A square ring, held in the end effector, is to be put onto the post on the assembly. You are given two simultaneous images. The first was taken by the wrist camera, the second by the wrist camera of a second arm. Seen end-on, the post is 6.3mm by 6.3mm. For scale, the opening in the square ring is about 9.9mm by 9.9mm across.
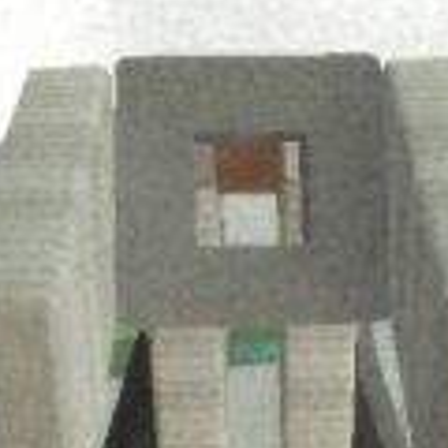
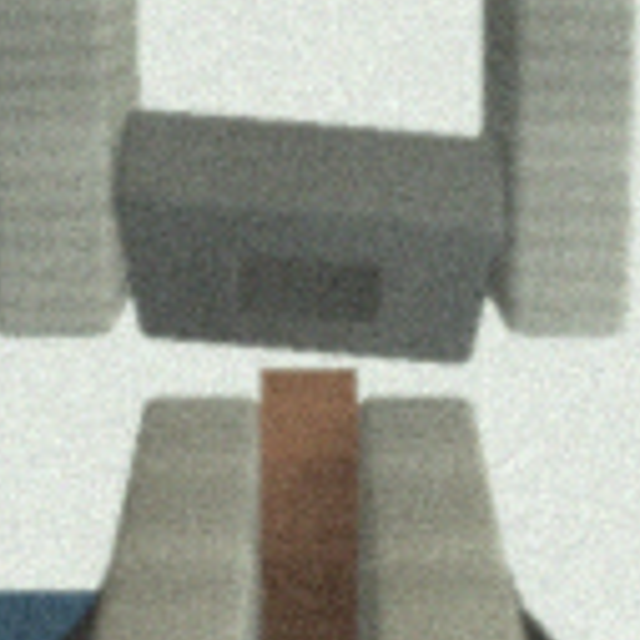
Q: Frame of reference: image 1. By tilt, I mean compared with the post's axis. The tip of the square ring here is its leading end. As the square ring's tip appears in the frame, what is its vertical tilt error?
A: Tip tilted down

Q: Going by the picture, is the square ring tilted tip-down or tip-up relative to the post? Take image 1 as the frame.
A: tip-down

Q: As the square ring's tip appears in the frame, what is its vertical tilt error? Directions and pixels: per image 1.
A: Tip tilted down

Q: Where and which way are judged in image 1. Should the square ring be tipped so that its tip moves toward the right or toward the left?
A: Its tip should move toward the right.

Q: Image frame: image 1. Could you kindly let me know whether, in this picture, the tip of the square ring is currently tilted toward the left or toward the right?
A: The tip is tilted toward the left.

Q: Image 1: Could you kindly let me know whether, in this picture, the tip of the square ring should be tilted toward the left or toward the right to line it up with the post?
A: The tip should be tilted toward the right.

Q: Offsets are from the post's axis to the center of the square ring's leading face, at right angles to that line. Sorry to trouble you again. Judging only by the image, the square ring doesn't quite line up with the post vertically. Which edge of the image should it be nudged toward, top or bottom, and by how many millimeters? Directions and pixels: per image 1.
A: Top, 2.9 mm
